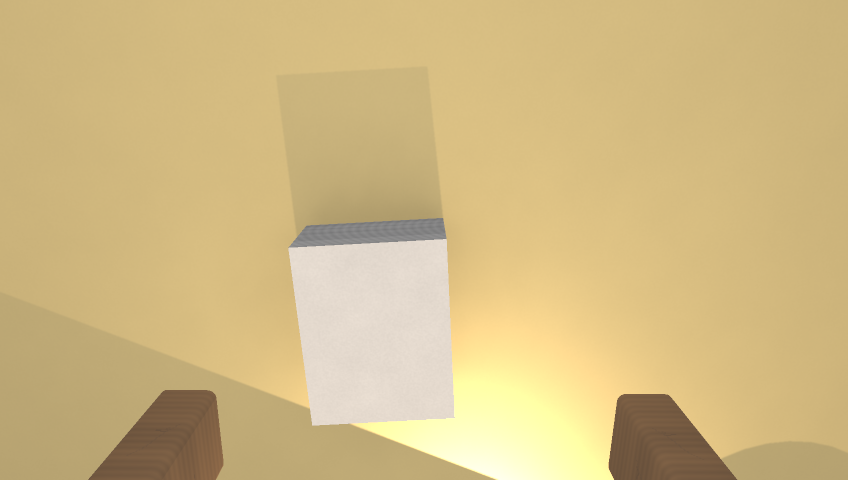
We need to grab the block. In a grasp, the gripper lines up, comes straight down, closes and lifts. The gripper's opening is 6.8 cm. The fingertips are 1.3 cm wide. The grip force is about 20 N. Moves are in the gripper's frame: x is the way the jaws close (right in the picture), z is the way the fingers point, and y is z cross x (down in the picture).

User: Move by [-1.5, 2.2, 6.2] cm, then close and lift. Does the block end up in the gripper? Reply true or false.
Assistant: false
